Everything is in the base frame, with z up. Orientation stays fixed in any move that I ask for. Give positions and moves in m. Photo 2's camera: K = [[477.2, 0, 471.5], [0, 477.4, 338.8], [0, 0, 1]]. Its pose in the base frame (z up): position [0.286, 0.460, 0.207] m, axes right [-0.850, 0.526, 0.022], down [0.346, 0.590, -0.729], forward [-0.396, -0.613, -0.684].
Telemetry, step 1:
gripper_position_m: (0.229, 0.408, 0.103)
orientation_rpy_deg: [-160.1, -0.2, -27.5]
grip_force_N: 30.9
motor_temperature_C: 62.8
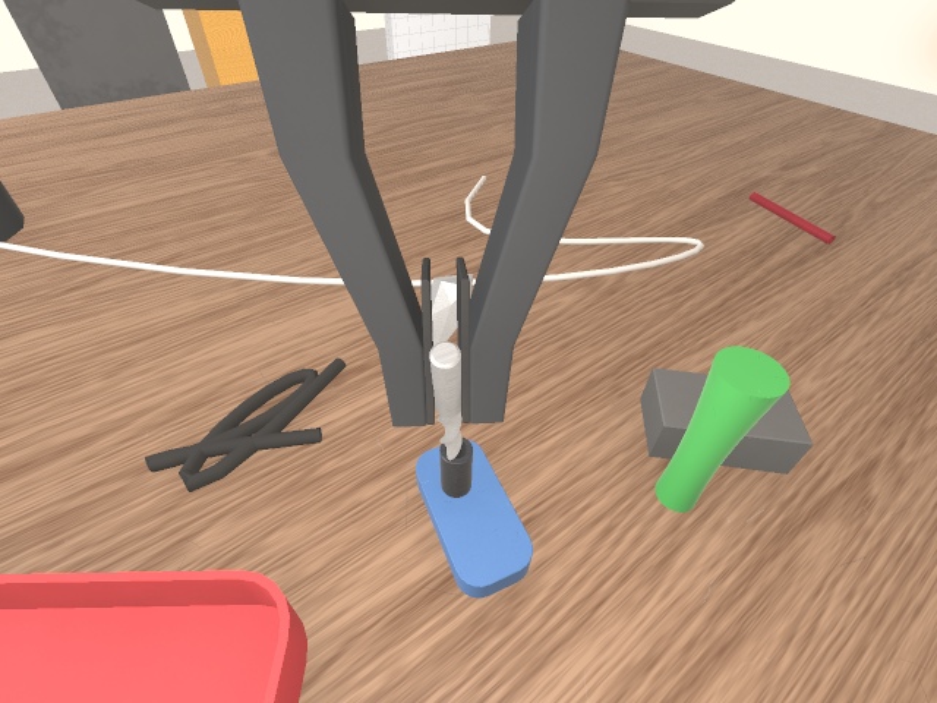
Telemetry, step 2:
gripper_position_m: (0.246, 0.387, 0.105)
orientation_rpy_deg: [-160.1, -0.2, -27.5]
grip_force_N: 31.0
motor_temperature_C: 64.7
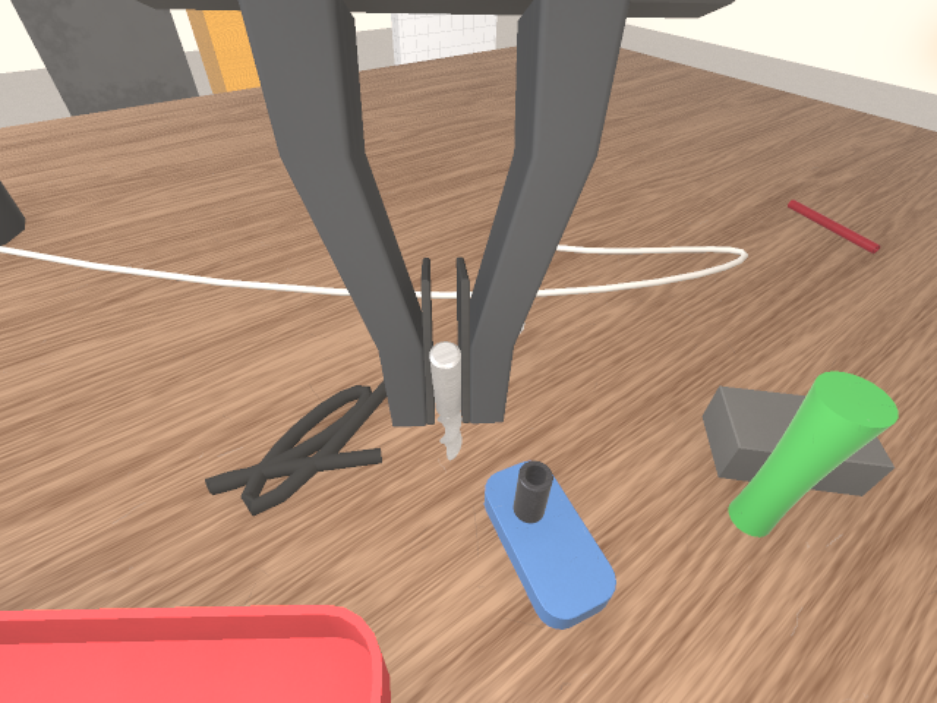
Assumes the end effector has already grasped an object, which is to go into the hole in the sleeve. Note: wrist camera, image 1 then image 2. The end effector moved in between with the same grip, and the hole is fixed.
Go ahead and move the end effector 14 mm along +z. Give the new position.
(0.246, 0.387, 0.119)
